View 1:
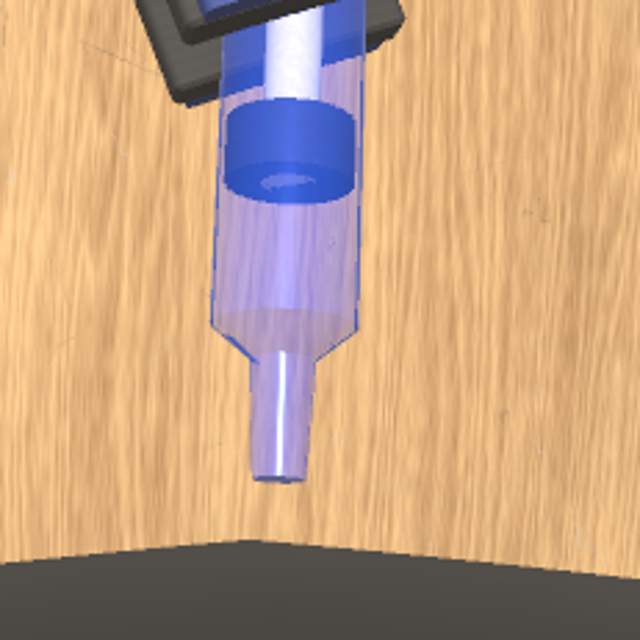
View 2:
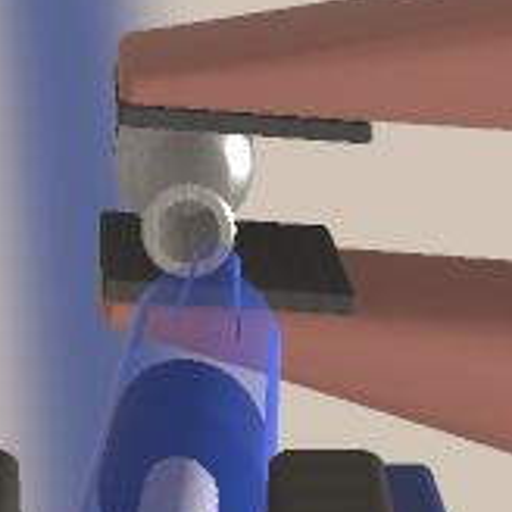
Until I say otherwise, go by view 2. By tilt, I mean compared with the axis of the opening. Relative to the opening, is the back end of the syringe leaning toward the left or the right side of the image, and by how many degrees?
Toward the left side, 7 degrees
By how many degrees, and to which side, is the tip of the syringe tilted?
7° to the right
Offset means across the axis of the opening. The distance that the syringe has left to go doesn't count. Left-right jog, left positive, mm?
3 mm
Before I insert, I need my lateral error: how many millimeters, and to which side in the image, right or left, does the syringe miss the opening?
3 mm, right
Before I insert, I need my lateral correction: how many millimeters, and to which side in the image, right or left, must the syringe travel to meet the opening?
3 mm, left
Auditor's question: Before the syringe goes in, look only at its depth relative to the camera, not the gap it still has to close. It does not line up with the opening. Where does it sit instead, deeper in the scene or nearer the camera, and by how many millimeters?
Nearer the camera, 2 mm
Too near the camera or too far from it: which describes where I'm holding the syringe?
Too near the camera.
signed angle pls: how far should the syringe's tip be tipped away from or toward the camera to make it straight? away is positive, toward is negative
-4°
